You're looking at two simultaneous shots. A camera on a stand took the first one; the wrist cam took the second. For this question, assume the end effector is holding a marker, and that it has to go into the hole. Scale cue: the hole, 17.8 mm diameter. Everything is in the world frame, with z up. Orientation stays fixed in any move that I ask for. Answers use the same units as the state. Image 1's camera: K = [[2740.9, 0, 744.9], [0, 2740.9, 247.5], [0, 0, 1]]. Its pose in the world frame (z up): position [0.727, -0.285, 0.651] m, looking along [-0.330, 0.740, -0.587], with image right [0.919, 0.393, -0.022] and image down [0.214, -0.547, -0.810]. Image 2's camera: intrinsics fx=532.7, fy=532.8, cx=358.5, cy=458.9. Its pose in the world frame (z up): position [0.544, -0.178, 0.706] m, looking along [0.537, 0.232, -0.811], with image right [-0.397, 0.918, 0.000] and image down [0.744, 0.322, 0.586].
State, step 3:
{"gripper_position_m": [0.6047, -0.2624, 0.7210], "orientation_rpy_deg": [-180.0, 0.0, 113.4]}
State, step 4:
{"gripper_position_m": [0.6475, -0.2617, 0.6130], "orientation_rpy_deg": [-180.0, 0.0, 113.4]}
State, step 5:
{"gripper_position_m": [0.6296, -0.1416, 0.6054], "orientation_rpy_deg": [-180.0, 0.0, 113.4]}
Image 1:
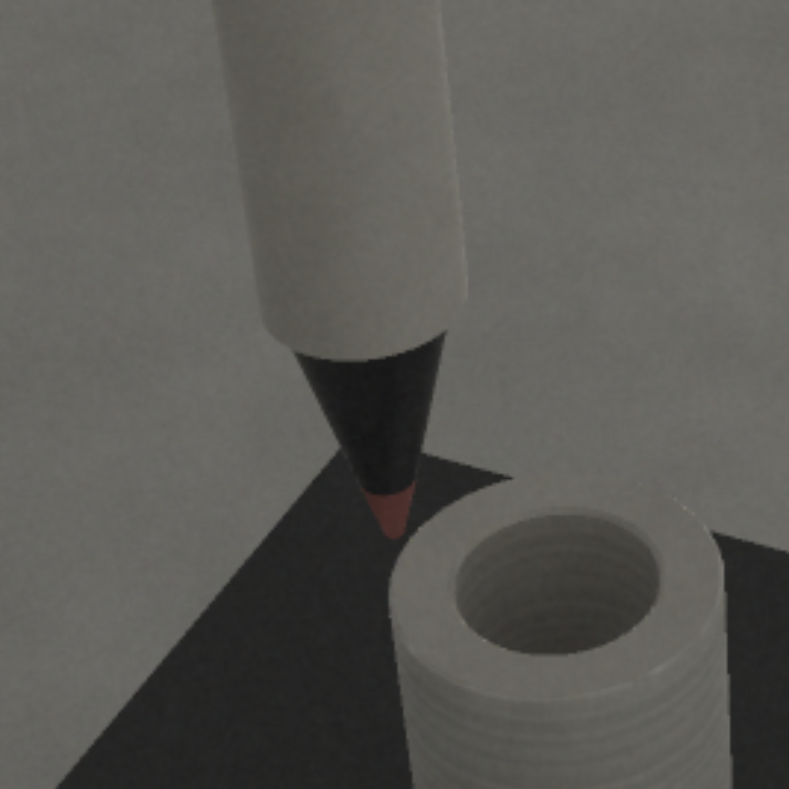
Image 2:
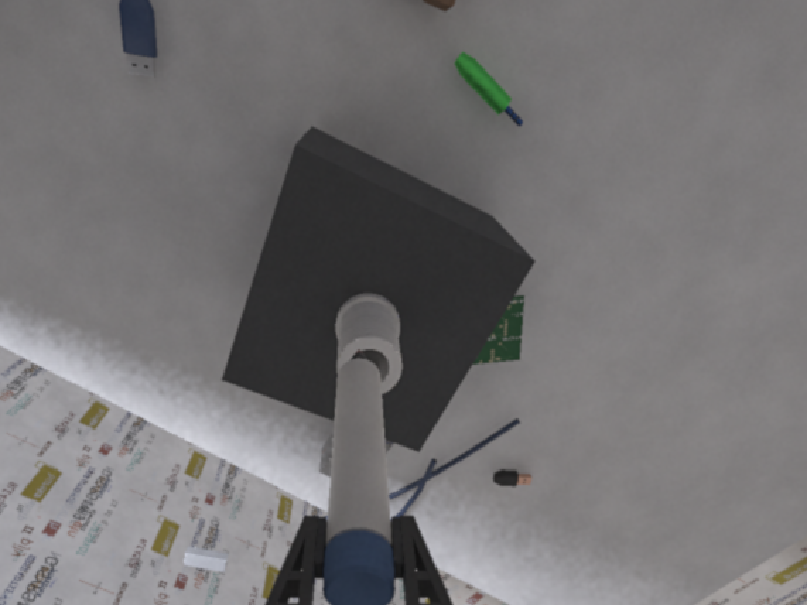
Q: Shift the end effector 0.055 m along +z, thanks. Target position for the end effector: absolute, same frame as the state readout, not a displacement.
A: [0.6296, -0.1416, 0.6604]
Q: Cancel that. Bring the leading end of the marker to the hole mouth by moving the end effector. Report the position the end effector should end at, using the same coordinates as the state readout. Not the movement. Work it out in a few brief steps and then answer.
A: Now at [0.6296, -0.1416, 0.6054]
Move by [0.0097, 0.0092, -0.0098]
x: 0.6296 + 0.0097 = 0.6393
y: -0.1416 + 0.0092 = -0.1324
z: 0.6054 - 0.0098 = 0.5956
Final answer: [0.6393, -0.1324, 0.5956]
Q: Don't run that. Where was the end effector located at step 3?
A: [0.6047, -0.2624, 0.7210]
